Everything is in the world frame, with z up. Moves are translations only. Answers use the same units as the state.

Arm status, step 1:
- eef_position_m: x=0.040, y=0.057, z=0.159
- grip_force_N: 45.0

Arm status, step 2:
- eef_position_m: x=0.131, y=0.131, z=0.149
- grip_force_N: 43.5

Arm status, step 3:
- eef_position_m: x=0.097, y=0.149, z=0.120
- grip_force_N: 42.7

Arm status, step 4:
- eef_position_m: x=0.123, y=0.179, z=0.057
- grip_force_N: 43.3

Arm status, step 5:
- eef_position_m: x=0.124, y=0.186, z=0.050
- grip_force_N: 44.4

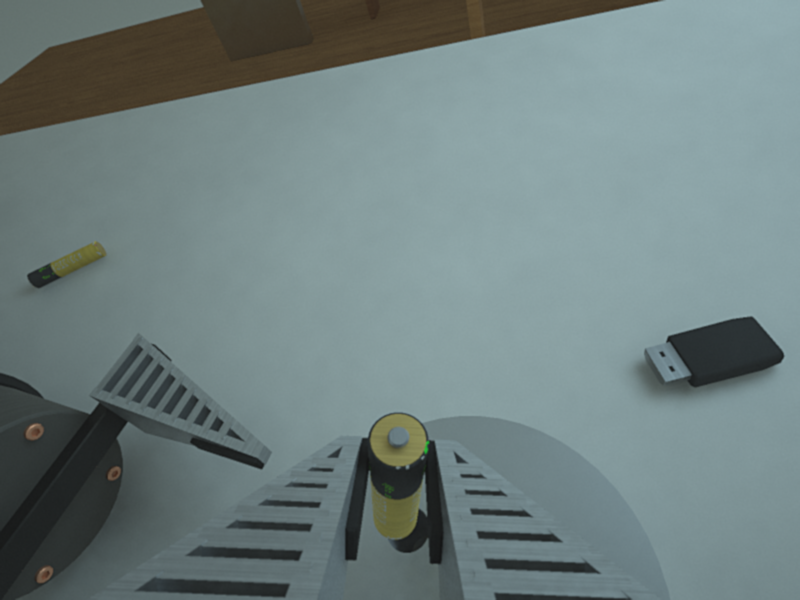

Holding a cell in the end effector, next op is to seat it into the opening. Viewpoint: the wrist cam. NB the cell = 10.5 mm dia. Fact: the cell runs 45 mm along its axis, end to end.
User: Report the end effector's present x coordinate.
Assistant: 0.124

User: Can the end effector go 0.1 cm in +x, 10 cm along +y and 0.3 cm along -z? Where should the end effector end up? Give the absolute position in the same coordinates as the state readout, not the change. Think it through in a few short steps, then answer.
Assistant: Now at x=0.124, y=0.186, z=0.050
Move by x=0.001, y=0.100, z=-0.003
x: 0.124 + 0.001 = 0.125
y: 0.186 + 0.100 = 0.286
z: 0.050 - 0.003 = 0.047
So: x=0.125, y=0.286, z=0.047
